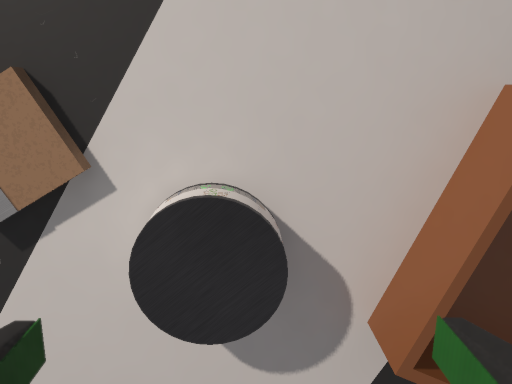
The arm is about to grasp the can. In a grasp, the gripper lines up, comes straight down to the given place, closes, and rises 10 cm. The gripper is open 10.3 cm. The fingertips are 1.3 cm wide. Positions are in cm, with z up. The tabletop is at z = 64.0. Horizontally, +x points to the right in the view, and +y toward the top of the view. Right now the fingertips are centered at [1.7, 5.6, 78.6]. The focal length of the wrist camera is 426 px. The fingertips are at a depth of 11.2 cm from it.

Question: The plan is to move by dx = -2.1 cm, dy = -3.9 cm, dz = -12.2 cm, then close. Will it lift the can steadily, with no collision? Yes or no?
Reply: Yes
